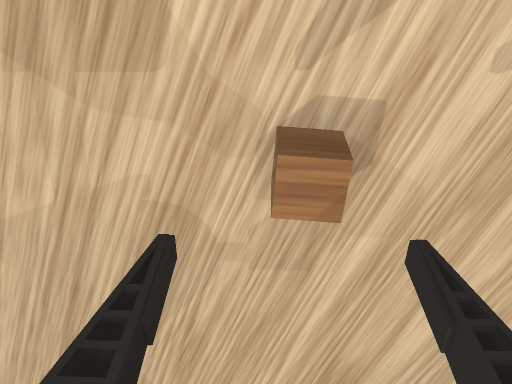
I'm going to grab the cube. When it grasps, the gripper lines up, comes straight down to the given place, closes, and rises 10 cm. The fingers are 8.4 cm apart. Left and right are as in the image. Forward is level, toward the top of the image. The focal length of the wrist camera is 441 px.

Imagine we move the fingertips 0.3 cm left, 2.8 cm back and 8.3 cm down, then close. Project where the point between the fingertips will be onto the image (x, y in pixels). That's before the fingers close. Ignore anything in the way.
(276, 196)

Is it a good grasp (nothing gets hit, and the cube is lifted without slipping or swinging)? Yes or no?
No
